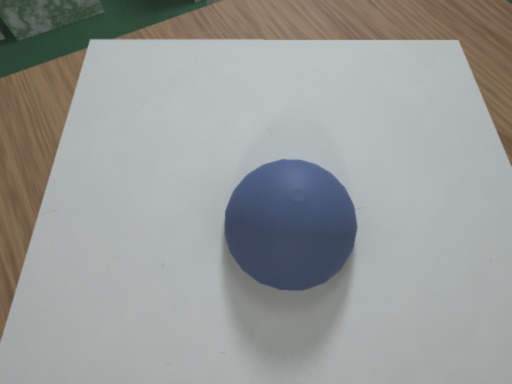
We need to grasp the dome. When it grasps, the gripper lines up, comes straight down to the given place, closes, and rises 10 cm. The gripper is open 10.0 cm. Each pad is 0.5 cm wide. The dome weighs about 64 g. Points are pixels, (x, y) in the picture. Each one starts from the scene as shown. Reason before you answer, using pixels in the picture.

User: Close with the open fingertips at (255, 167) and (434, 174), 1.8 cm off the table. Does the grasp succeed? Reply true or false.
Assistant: Way in: a finger hits the dome at (255, 170).
Answer: false

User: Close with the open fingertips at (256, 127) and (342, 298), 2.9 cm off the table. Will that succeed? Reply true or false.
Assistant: Way in: clear.
The fingers overlap it by 0.8 cm from their tips.
They meet a corner or a slope.
That's too steep for friction to hold.
Answer: false
